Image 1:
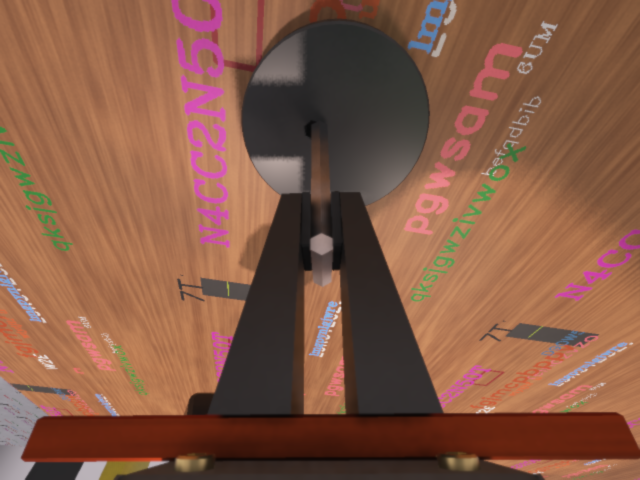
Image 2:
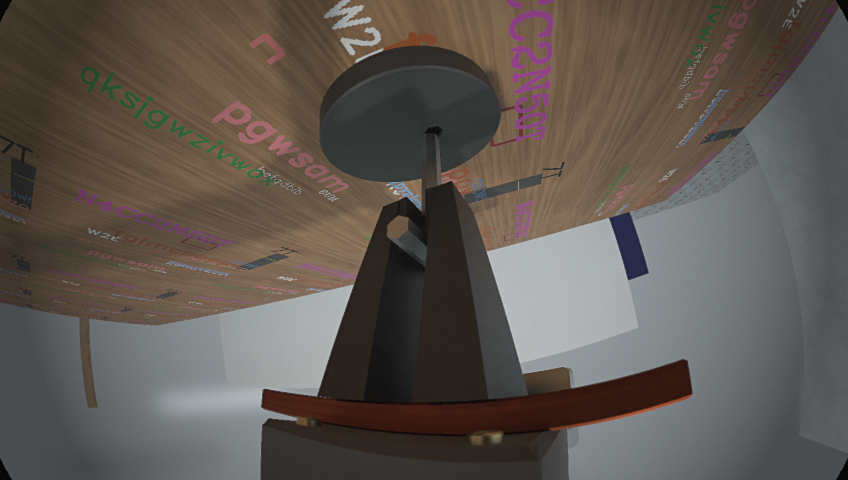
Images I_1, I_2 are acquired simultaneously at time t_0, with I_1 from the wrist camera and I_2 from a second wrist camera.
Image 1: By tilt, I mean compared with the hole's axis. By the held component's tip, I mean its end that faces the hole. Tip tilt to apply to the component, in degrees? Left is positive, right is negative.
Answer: -4.4°
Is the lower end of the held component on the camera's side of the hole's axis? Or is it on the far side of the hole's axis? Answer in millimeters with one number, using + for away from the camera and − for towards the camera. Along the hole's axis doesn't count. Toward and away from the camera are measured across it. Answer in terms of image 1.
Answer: -1.5
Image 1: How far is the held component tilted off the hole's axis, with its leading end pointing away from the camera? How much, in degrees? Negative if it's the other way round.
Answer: -17.5
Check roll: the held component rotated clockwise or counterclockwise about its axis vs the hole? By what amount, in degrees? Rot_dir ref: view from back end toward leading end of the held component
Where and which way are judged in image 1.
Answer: clockwise, 5.9°
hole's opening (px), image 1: (313, 130)
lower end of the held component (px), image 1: (319, 127)
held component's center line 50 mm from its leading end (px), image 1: (321, 261)
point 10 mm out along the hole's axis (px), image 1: (311, 142)
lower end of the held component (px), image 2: (430, 138)
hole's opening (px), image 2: (433, 132)
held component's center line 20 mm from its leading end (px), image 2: (431, 179)
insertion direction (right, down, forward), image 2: [-0.19, -0.94, 0.29]
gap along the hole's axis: 1.0 mm
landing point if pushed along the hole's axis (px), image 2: (429, 136)
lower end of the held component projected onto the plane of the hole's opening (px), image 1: (319, 126)
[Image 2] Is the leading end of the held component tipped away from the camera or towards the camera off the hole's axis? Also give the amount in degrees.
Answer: away, 16.4°
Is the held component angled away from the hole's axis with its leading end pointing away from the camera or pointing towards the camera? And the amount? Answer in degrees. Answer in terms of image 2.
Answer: away, 16.4°
